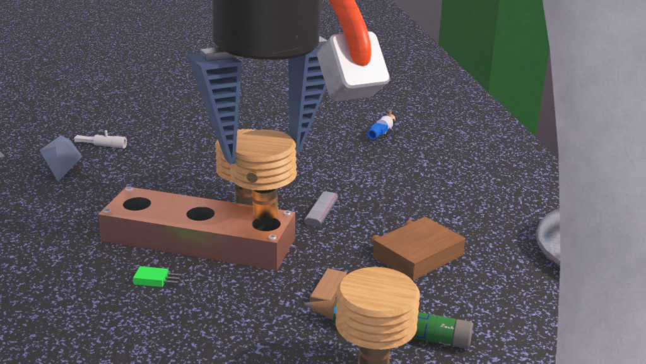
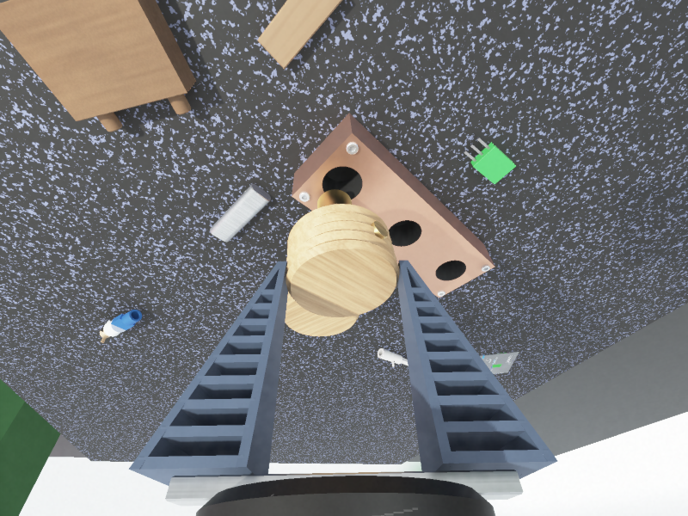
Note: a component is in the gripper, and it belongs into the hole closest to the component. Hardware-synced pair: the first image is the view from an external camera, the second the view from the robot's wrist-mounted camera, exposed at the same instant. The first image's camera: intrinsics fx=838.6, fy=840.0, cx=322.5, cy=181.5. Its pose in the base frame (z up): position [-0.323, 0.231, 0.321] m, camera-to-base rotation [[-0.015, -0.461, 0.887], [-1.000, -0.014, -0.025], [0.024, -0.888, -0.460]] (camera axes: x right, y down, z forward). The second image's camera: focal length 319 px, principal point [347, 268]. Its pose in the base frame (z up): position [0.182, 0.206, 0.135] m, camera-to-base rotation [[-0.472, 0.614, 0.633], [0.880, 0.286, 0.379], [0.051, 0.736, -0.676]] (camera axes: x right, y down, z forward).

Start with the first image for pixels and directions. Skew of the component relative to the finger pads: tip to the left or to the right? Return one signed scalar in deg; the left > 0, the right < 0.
-5

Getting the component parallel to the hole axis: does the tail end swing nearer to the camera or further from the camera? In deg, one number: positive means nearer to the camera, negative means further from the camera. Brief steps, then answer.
If it were straight, the component would be seen about 60° from end-on
It's seen about 59° from end-on
Its tail end leans 60 - 59 = 1° nearer to the camera, so its tip points further from the camera
So: -1

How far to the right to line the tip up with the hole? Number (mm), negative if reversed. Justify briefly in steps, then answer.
Tip at [265, 214], hole at [266, 223]
Gap along the axis ≈ 2.0 mm
Pushed straight in, it lands at [265, 216]
Its miss has a component of 0.4 px to the left
Scale that way ≈ 1.21 px/mm
Offset = 0.4 / 1.21 = 0.3 mm
So: +0.3

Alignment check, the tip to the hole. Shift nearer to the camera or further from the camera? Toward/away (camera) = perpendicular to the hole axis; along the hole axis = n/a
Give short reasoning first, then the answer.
The first image: tip at [265, 214], hole at [266, 223]
The second image: tip at [334, 203], hole at [342, 184]
Let g be the gap along the axis, d the offset away from the first image's camera, and s the offset to the right in the first image
s ≈ -0.3 mm
In the first image it looks 8.1 mm out along the axis: 0.86 g + 0.5 d = 8.1
In the second image it looks -5.7 mm across the axis (right is positive): -0.48 d - 0.88 s = -5.7
Solving: g = 2.2 mm, d = 12.4 mm
So: Nearer
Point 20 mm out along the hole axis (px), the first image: [266, 202]
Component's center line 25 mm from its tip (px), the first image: [264, 187]
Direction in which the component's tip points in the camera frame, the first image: [0.01, 0.88, 0.48]
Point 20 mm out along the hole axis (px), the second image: [343, 205]
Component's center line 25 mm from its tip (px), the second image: [337, 230]
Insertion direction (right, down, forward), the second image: [-0.05, -0.74, 0.68]
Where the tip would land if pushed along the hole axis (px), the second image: [334, 201]
